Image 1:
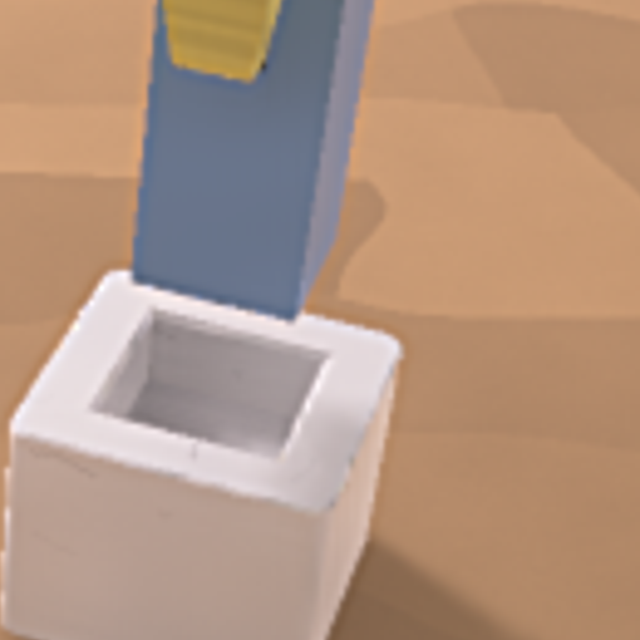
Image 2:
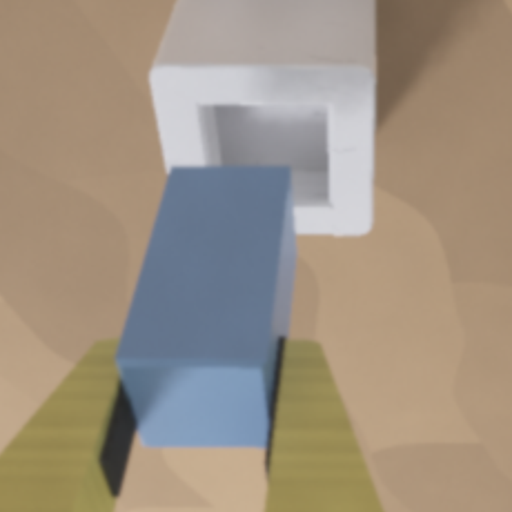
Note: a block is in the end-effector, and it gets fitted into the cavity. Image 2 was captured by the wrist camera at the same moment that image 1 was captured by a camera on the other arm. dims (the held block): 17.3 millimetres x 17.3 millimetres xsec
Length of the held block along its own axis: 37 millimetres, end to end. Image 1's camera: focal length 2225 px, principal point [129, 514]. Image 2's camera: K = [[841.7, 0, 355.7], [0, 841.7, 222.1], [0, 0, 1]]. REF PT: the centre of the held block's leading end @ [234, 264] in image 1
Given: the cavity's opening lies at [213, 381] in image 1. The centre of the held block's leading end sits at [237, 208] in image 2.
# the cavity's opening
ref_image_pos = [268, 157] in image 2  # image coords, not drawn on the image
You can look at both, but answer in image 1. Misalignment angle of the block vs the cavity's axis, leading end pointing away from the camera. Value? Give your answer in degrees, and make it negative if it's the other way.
0
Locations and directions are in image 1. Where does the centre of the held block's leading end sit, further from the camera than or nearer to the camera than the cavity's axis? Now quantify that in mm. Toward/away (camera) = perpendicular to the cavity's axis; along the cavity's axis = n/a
3.5 mm further
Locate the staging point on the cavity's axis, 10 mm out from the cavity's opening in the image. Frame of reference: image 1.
[223, 302]
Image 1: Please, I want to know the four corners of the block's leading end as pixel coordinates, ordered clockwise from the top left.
[183, 210], [327, 244], [289, 322], [137, 285]
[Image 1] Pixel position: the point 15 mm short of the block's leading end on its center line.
[251, 136]
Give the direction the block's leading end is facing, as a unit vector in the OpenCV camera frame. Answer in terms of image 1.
[-0.08, 0.78, 0.62]
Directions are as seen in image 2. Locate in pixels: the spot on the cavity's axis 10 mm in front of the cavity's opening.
[262, 197]
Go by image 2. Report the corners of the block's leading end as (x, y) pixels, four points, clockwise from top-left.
[177, 166], [286, 166], [292, 246], [192, 245]
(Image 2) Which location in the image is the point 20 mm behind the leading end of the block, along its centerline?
[219, 305]
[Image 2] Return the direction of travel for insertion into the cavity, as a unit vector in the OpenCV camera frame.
[0.02, -0.67, 0.75]
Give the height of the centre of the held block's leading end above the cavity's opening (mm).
12.4
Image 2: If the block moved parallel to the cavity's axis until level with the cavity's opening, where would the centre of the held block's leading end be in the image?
[246, 158]
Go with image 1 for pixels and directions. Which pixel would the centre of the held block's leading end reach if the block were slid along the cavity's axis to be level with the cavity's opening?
[221, 363]
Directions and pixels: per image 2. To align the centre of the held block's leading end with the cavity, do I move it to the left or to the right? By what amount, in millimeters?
3.5 mm right
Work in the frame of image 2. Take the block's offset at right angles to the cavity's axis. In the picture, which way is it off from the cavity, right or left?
left
